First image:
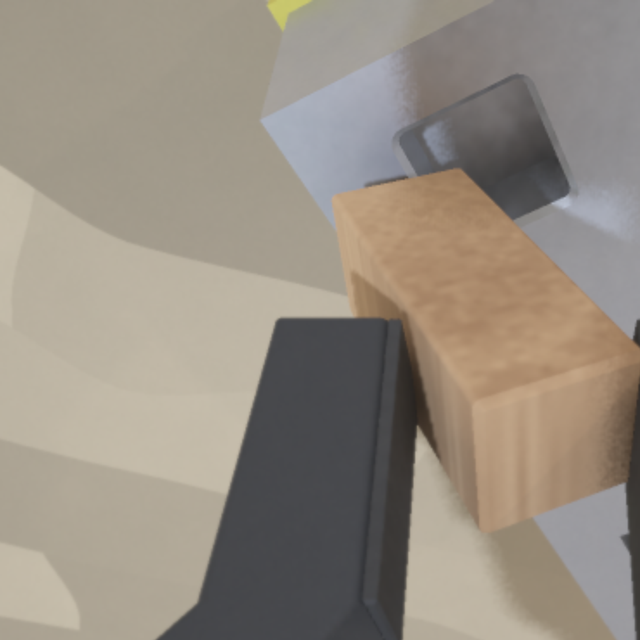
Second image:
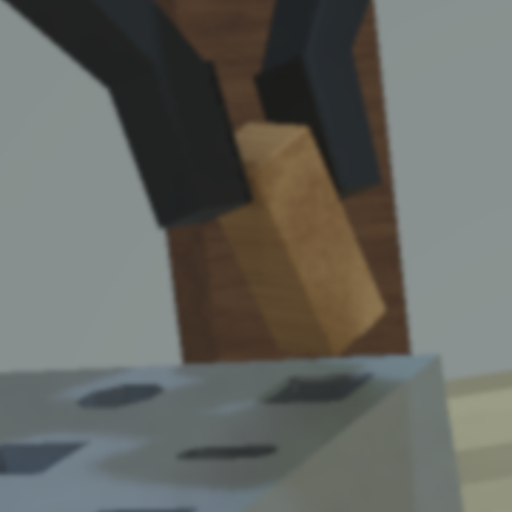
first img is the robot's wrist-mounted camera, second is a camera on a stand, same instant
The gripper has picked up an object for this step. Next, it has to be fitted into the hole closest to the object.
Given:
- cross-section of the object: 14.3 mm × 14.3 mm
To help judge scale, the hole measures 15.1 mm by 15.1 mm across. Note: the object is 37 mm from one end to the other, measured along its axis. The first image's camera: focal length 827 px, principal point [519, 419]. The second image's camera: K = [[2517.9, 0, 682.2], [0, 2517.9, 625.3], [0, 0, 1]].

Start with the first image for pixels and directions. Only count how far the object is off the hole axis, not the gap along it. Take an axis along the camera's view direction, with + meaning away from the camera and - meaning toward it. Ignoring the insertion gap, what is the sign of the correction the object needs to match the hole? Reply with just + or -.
-

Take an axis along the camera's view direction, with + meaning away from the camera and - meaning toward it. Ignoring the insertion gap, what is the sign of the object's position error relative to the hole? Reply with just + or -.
+

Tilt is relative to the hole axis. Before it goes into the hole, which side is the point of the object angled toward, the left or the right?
It's angled toward the left.

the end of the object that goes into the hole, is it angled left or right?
left

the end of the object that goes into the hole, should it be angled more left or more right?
right

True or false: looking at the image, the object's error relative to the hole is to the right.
False

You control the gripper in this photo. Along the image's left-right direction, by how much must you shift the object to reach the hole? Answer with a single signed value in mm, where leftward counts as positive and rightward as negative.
-10.1 mm

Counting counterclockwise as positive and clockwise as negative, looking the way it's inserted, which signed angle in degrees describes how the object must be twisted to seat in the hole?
23°
